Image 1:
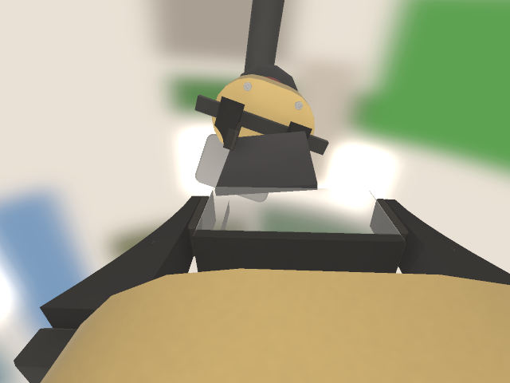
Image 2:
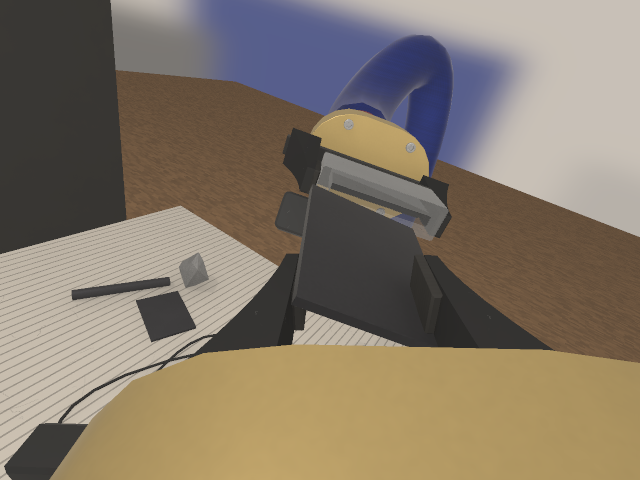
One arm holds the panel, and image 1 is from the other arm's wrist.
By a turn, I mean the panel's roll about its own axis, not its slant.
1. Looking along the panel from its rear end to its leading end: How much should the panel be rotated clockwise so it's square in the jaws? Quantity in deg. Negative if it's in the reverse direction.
-25
